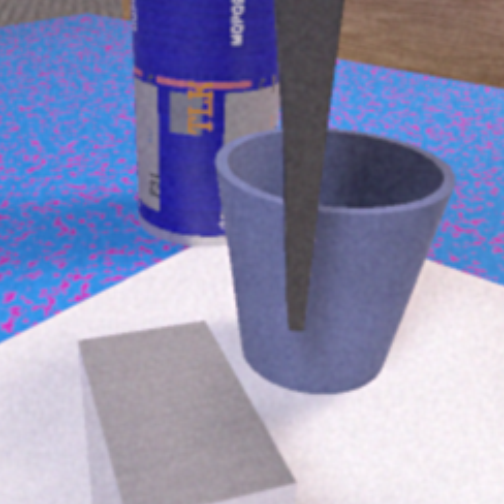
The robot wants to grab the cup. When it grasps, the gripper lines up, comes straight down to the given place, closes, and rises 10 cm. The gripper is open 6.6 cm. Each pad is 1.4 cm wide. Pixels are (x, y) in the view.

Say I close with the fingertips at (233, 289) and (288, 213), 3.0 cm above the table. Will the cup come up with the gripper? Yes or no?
No
